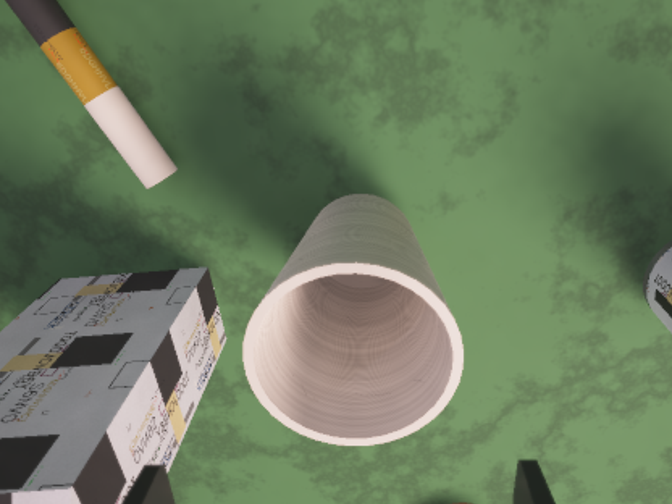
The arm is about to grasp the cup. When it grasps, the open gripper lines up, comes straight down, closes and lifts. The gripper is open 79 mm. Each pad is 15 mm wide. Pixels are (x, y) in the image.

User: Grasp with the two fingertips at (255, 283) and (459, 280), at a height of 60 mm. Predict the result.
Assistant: It's held firmly, and lifts cleanly.
